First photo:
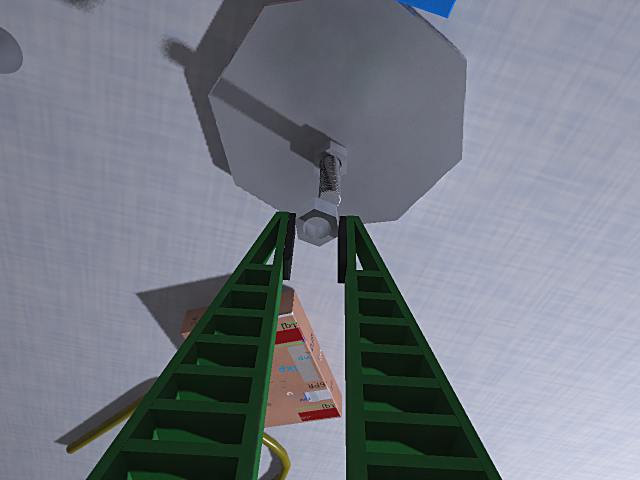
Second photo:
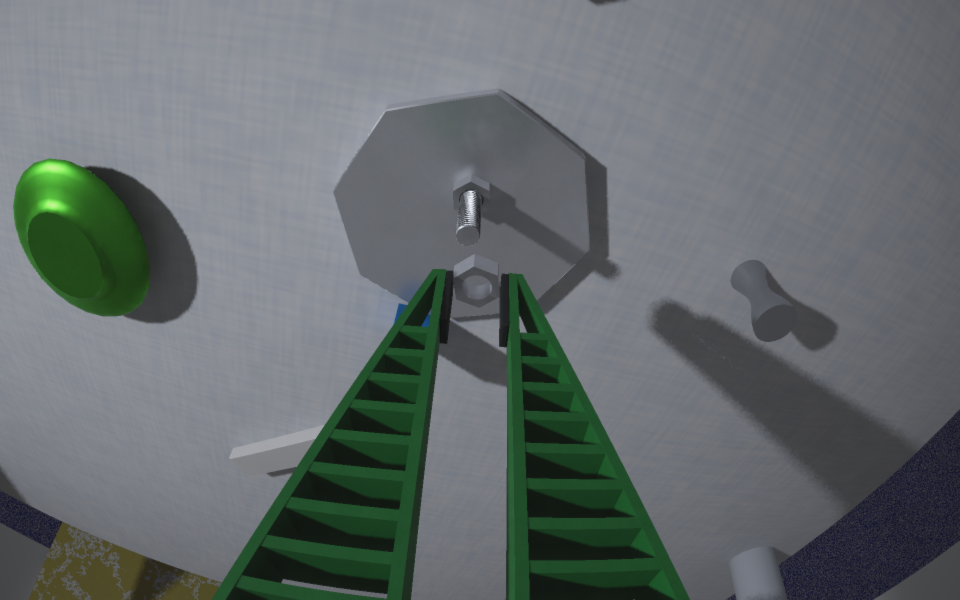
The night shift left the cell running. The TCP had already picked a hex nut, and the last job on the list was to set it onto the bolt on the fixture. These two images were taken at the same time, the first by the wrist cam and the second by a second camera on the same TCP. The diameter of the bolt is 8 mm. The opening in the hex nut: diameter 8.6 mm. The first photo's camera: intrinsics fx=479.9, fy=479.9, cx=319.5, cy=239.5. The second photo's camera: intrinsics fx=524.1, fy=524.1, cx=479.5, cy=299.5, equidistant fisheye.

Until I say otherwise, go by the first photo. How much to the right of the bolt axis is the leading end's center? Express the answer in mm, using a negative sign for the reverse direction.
-4
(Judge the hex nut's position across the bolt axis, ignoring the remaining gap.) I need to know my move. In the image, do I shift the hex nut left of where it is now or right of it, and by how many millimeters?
Right of it, 4 mm
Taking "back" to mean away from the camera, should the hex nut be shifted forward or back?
back
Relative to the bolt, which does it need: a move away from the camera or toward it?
away
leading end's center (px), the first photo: (317, 215)
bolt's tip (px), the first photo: (329, 200)
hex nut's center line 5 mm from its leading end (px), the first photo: (317, 224)
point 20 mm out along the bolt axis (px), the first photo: (328, 235)
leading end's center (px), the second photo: (477, 273)
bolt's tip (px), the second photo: (467, 236)
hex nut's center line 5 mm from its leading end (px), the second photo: (476, 284)
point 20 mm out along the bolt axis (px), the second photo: (463, 272)
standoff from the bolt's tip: 15 mm
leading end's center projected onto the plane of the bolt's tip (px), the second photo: (479, 246)
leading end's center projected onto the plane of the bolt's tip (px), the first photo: (319, 190)
